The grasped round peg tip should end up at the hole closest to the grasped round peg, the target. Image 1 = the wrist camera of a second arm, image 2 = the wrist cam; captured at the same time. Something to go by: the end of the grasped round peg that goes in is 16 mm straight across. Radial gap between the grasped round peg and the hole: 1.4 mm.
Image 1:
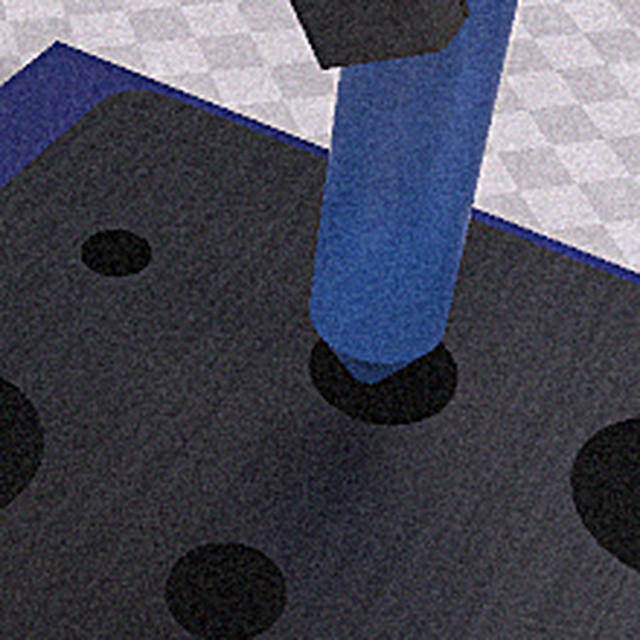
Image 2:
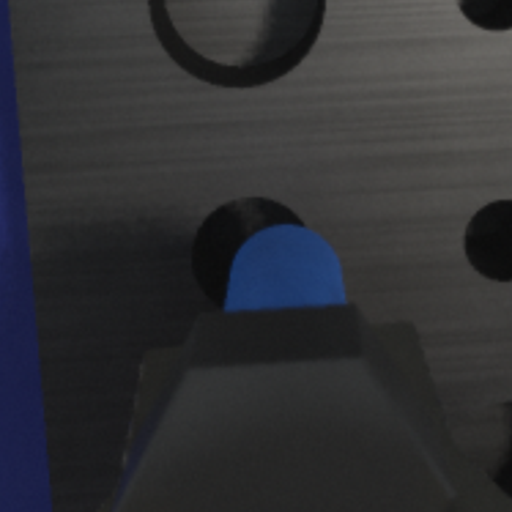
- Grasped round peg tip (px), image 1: [367, 372]
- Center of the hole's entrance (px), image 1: [383, 369]
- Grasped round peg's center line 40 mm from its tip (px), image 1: [416, 94]
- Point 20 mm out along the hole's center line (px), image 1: [405, 248]
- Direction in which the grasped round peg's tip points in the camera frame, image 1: [-0.11, 0.68, 0.72]
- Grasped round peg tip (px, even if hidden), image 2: [286, 262]
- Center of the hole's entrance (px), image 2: [252, 256]
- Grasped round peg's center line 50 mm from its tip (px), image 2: [285, 371]
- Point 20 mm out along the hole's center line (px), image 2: [251, 292]
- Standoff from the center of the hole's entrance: 3.8 mm
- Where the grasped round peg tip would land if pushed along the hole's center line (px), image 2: [286, 256]
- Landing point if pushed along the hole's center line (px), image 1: [364, 393]

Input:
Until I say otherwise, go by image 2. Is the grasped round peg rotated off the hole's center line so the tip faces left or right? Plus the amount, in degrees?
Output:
Right, 1°
